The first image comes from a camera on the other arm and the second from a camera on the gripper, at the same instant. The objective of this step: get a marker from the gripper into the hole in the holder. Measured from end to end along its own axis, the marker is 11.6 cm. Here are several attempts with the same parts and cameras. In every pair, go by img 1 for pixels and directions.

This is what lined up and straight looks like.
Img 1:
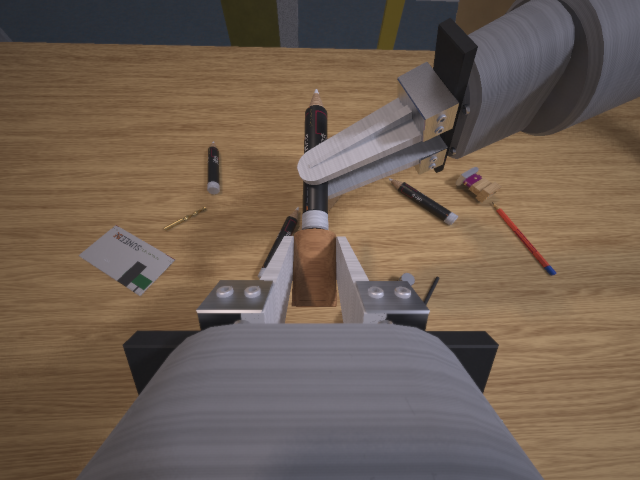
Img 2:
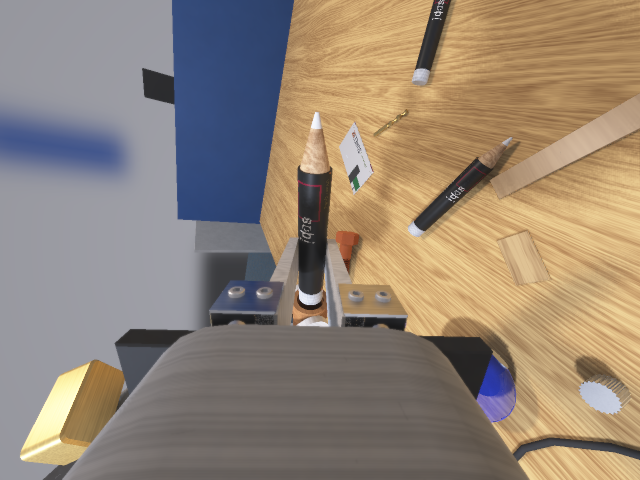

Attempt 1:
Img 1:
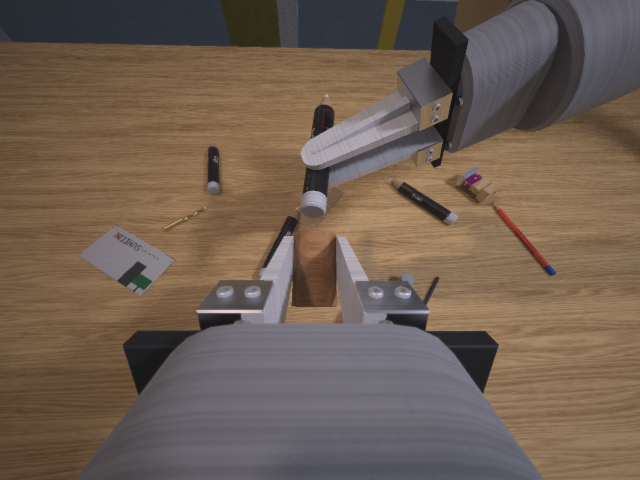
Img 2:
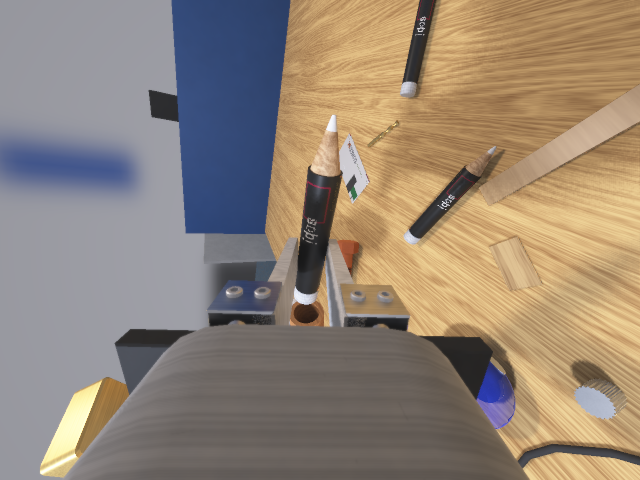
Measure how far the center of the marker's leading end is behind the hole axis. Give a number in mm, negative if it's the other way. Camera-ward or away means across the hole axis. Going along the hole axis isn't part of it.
0.5
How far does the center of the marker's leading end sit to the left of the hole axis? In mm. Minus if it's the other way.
1.6

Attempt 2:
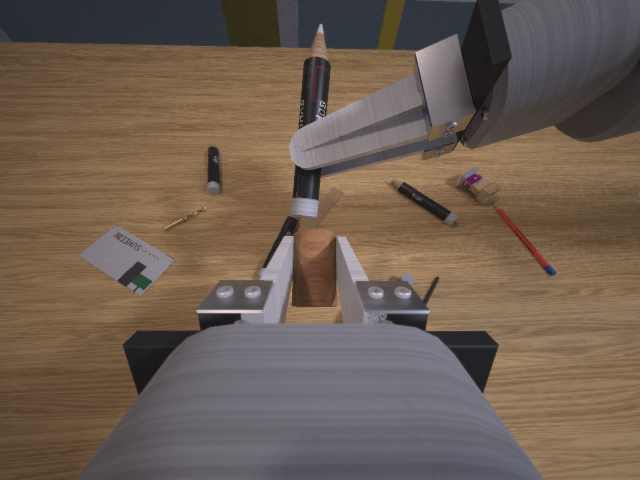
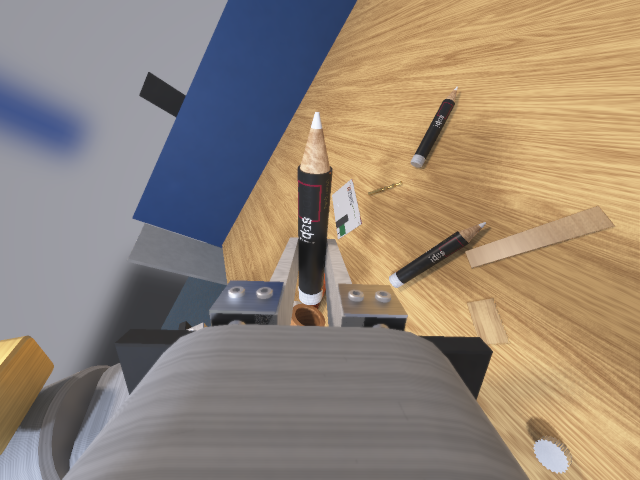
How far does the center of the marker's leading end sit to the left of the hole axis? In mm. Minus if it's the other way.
7.2
